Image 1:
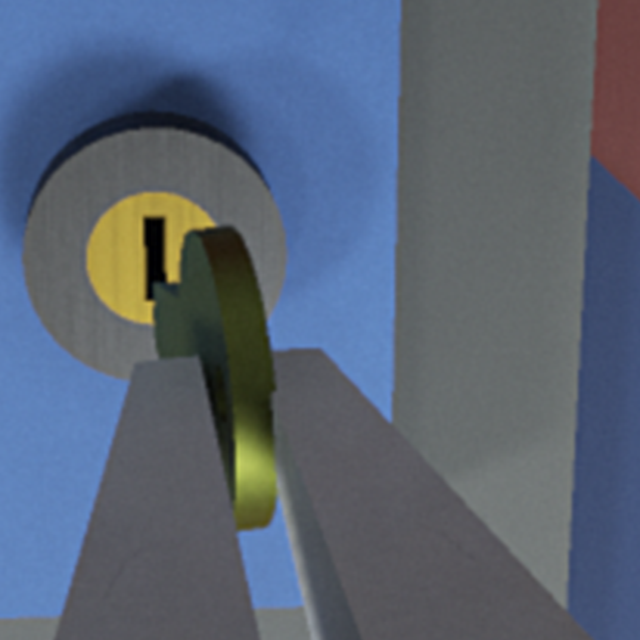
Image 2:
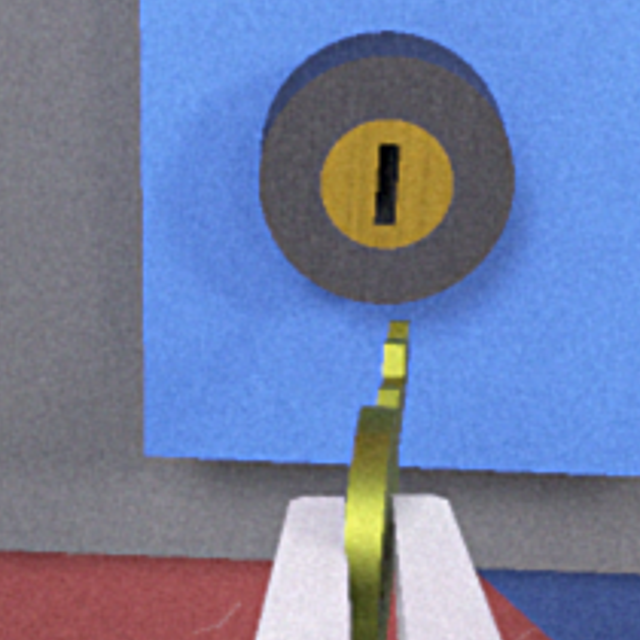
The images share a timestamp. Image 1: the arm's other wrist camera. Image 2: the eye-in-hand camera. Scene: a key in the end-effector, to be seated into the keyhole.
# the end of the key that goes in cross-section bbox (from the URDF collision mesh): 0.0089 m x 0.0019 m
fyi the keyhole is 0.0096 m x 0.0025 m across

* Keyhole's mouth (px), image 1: (155, 258)
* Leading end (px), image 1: (164, 329)
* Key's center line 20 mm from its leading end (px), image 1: (202, 359)
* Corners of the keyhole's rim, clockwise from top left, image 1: (143, 216), (166, 215), (167, 300), (144, 300)
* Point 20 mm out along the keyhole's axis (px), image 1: (162, 314)
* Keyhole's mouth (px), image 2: (387, 185)
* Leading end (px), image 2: (400, 331)
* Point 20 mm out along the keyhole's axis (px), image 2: (394, 250)
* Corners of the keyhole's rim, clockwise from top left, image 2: (378, 142), (401, 144), (395, 226), (373, 225)
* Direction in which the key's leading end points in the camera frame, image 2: [0.09, -0.68, 0.73]
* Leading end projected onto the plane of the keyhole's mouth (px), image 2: (387, 210)
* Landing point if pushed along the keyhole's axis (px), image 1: (152, 232)

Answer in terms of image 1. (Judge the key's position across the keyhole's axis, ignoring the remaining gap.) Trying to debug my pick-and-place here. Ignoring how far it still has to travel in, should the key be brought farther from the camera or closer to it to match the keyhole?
Farther

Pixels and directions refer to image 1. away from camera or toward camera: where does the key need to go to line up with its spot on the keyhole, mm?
away from camera, 2.9 mm

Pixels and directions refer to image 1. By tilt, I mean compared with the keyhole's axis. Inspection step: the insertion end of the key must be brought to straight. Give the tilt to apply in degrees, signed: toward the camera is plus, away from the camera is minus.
10.7°

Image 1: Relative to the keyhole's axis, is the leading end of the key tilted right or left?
Left

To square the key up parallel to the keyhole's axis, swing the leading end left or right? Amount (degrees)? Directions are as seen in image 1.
Right, 7.4 degrees

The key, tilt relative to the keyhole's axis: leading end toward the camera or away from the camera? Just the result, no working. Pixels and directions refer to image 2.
Toward

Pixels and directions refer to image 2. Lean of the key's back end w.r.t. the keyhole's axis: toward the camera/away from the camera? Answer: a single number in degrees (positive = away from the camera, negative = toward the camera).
10.2
